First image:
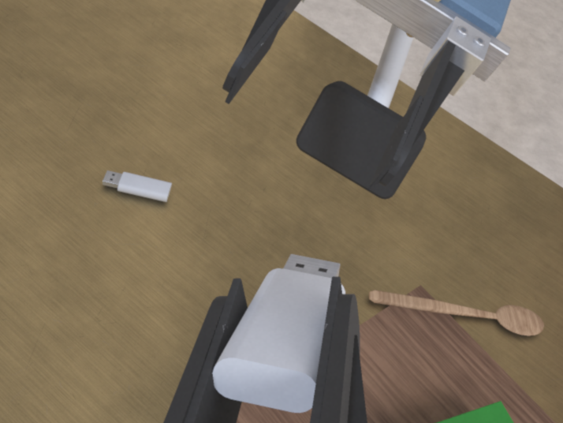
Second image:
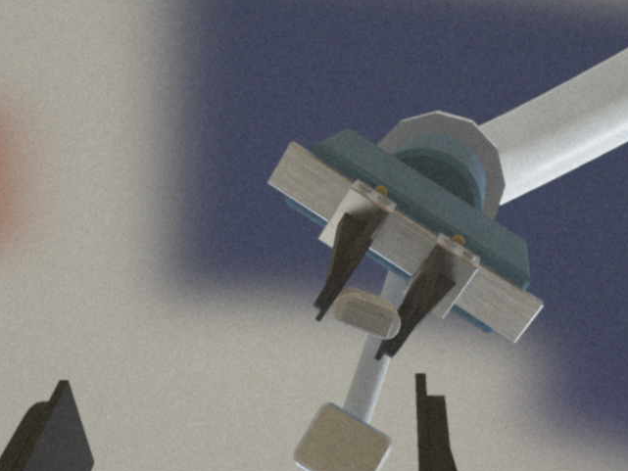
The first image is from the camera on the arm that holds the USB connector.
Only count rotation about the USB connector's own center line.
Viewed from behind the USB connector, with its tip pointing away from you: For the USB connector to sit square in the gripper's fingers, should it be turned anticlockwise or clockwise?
Anticlockwise
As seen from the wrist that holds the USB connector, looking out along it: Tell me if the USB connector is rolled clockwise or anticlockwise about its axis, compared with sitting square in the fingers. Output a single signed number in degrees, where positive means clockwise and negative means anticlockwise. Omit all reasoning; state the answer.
+13
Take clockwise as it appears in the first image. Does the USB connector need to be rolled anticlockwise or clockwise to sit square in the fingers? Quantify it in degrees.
Anticlockwise, 13°
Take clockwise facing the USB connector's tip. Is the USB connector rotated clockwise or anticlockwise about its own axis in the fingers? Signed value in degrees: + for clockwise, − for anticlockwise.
-13
